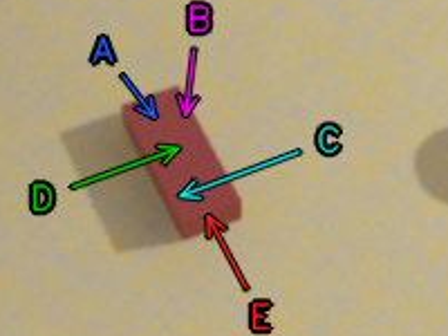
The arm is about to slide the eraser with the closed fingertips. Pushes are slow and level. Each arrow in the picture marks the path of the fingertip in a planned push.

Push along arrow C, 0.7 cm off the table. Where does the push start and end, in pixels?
From [298, 152] to [180, 196]

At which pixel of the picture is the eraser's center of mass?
[180, 161]

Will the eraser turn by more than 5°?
Yes.
